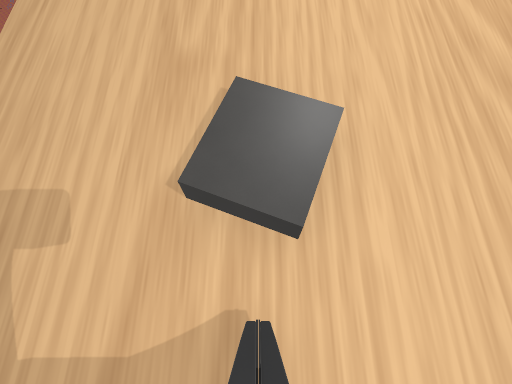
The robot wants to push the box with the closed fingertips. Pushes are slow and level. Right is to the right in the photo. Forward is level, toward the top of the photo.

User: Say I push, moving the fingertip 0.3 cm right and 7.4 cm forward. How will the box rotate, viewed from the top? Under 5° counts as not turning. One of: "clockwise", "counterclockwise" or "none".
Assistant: none
